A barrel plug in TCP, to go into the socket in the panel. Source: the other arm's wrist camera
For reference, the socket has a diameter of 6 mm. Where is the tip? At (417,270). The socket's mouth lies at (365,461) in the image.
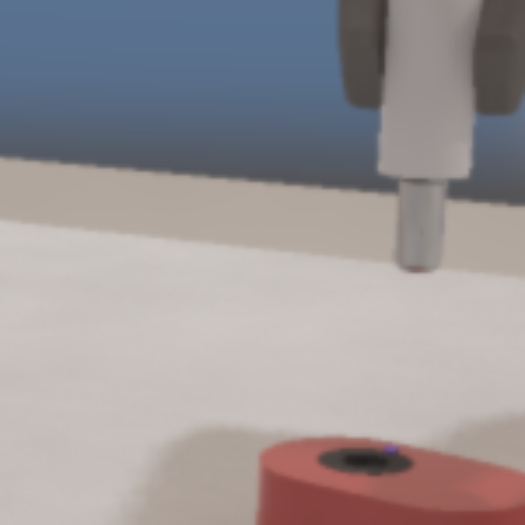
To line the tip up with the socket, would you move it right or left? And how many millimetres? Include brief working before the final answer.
Tip at (417,270), socket at (365,461)
Gap along the axis ≈ 23.8 mm
Pushed straight in, it lands at (403,468)
Its miss has a component of 38.1 px right
Scale that way ≈ 8.27 px/mm
Offset = 38.1 / 8.27 = 4.6 mm
=> Left, 4.6 mm
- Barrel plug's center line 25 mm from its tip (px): (432,43)
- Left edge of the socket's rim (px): (340,460)
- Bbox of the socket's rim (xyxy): [340, 454, 390, 468]
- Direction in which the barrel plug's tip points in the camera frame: [-0.03, 0.93, 0.38]
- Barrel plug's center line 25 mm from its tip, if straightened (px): (432,43)
